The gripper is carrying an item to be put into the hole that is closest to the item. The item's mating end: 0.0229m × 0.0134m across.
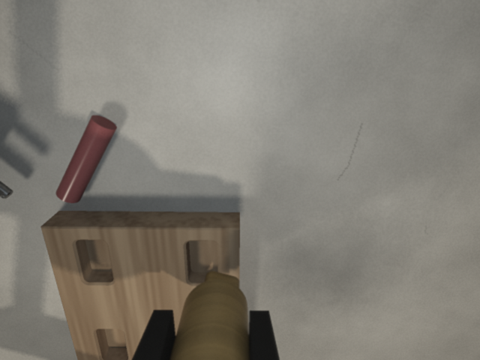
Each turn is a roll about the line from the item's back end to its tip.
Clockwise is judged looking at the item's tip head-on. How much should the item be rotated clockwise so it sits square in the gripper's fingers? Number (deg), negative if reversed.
16
